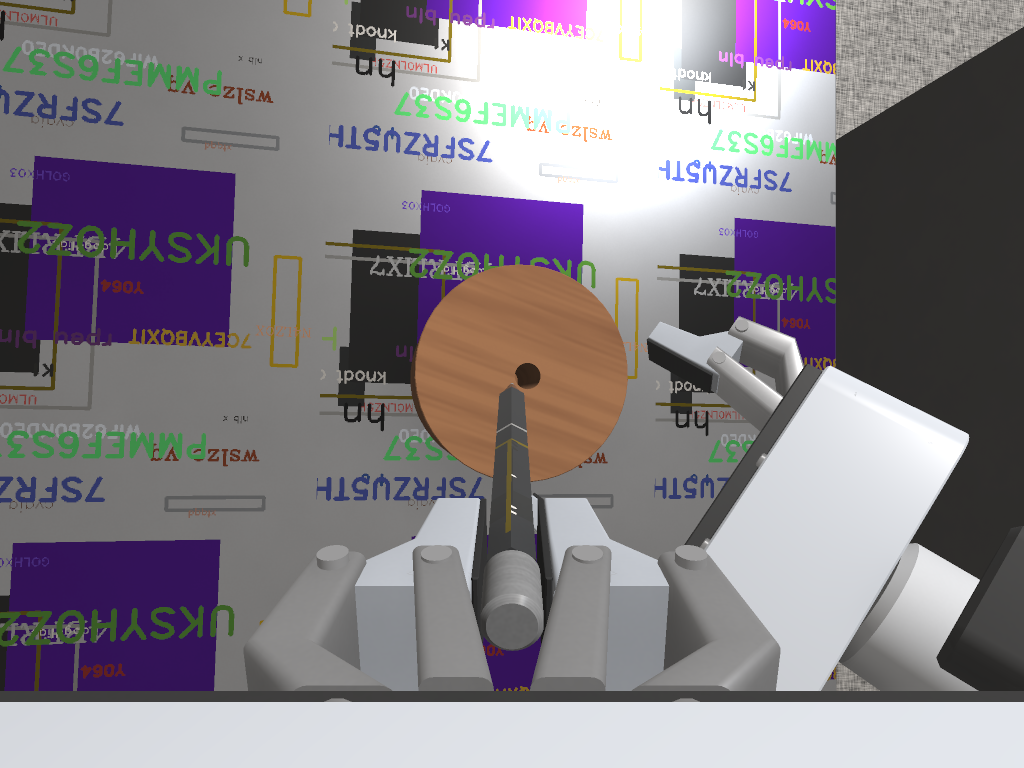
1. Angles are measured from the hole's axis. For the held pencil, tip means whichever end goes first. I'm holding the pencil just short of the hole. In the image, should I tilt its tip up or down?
Down
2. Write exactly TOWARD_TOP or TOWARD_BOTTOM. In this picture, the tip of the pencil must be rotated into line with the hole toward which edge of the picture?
TOWARD_BOTTOM
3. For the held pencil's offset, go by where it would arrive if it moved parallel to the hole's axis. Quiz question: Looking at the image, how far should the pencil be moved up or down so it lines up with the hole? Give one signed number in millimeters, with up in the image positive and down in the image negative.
+3.2 mm
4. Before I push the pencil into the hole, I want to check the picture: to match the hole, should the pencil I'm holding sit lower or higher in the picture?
higher
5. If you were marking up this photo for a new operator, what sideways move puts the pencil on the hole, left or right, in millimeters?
Right, 6.5 mm
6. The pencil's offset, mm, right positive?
-6.5 mm
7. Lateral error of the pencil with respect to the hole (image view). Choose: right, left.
Left
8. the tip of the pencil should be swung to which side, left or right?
left
